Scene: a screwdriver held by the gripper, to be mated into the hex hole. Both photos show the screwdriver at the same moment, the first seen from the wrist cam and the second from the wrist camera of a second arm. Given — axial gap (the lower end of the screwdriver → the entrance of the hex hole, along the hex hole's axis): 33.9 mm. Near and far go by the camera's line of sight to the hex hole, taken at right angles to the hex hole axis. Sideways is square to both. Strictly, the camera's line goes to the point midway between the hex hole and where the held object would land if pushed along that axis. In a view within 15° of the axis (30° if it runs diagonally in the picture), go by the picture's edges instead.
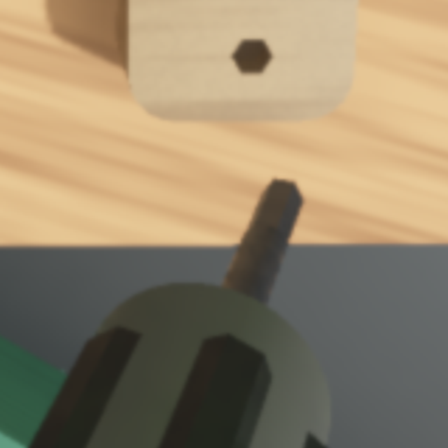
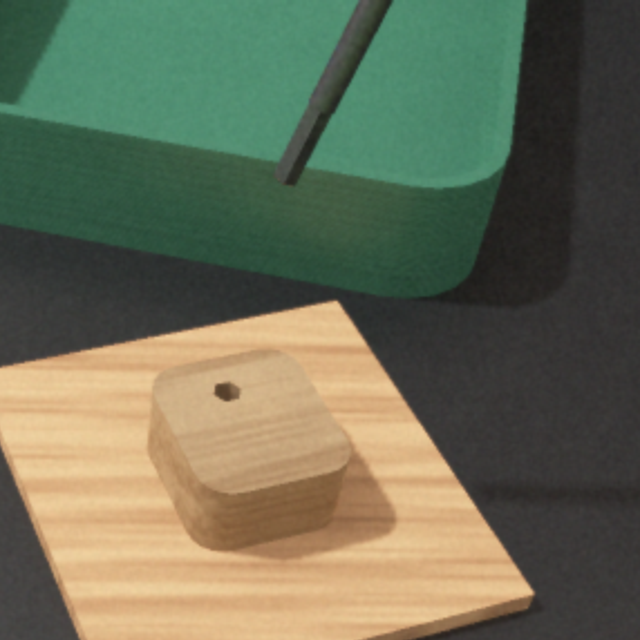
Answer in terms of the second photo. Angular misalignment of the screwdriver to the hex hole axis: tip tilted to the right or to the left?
left

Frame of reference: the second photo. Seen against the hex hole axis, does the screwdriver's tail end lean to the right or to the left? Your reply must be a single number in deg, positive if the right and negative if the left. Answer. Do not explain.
17
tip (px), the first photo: (283, 195)
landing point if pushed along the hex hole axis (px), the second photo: (249, 386)
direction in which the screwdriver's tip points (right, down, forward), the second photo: [-0.35, 0.65, 0.67]

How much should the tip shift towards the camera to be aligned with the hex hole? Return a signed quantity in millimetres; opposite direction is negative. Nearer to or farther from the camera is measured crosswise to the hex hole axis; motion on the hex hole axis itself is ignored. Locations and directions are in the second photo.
1.8
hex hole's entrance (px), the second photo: (227, 391)
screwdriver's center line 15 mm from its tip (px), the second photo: (342, 66)
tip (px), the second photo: (284, 179)
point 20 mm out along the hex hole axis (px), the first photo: (292, 129)

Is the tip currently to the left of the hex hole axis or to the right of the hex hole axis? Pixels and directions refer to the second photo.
right

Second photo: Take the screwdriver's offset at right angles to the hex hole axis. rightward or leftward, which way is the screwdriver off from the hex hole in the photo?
rightward
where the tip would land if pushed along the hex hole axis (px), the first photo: (217, 58)

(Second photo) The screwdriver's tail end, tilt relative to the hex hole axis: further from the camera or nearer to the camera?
further

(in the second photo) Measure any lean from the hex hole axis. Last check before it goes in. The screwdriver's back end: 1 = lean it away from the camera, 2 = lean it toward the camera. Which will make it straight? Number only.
2
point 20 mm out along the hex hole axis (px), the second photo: (244, 277)
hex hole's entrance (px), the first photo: (252, 56)
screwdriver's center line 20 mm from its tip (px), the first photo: (241, 302)
